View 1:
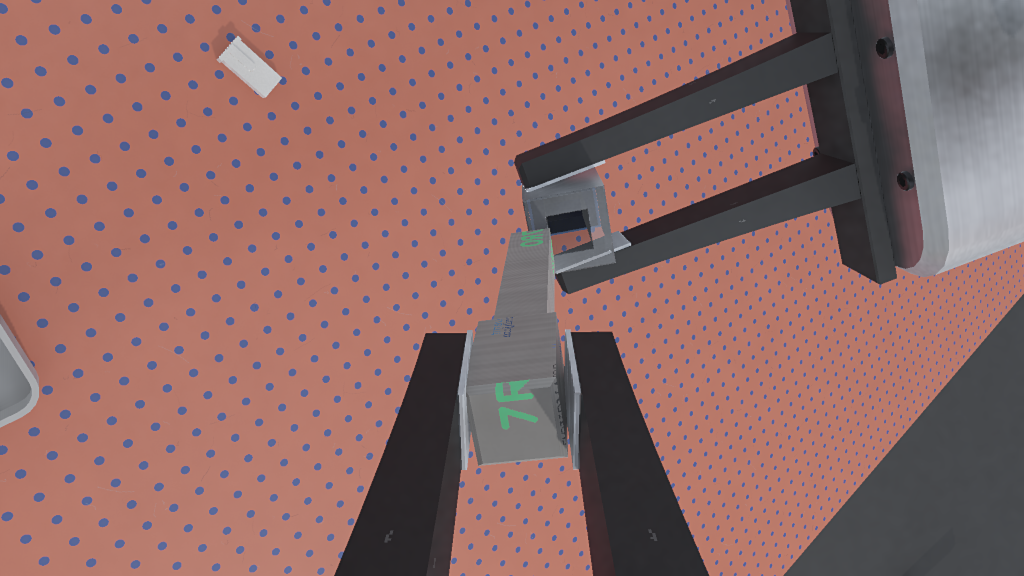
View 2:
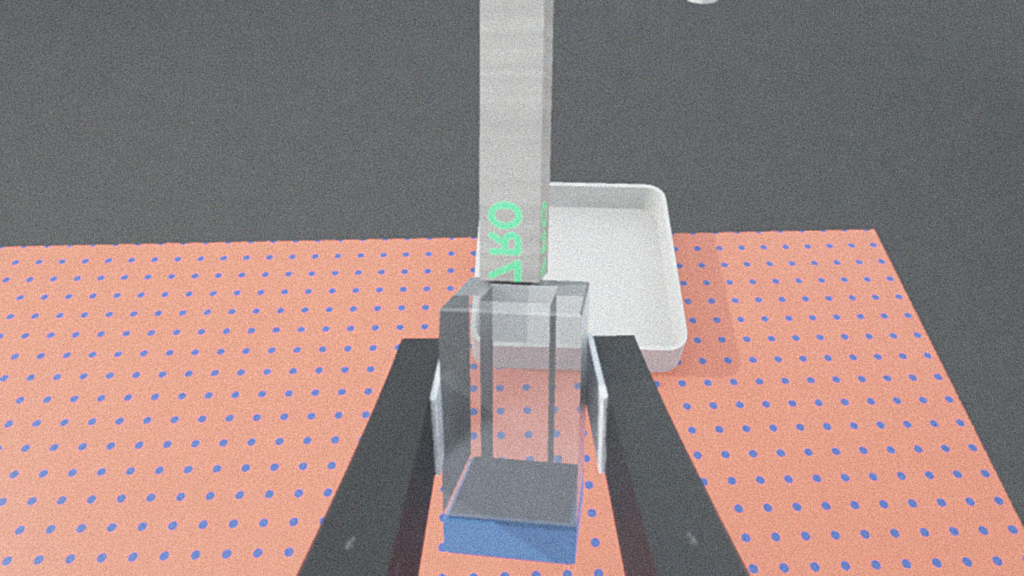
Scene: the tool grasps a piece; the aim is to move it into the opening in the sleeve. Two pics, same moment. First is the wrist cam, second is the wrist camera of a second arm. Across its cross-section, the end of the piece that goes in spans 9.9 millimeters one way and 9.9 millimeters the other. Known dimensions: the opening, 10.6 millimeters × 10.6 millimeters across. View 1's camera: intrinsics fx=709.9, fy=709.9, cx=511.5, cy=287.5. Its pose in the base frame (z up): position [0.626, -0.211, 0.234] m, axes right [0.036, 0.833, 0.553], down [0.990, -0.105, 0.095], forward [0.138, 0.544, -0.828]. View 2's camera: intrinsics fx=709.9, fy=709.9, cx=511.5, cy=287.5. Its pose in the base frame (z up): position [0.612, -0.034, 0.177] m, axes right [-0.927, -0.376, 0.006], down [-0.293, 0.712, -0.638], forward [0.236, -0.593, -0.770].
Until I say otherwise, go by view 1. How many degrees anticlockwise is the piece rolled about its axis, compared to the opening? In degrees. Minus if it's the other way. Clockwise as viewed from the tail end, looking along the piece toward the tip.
-2

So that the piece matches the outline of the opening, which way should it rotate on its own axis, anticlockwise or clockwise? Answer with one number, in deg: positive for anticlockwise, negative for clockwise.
2

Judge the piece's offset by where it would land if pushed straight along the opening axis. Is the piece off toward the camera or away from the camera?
away from the camera

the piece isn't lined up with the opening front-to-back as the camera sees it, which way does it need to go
forward, toward the camera

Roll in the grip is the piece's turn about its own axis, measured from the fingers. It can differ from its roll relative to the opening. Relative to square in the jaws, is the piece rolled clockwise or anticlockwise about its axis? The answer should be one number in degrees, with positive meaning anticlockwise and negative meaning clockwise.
8

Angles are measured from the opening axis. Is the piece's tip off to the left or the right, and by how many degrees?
The right, 3°

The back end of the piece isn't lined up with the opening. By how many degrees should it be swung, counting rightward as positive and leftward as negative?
+3°
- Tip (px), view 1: (533, 249)
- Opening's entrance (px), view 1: (569, 232)
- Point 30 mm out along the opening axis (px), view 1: (579, 272)
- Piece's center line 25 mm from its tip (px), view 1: (529, 284)
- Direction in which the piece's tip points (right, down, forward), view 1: [0.06, -0.37, 0.93]
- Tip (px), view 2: (514, 276)
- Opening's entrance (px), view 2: (519, 293)
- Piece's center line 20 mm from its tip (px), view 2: (516, 155)
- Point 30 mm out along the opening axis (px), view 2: (520, 93)
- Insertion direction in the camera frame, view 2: [0.00, 0.97, 0.24]
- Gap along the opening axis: 0 mm
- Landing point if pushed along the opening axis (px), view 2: (514, 278)
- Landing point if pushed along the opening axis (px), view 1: (533, 248)
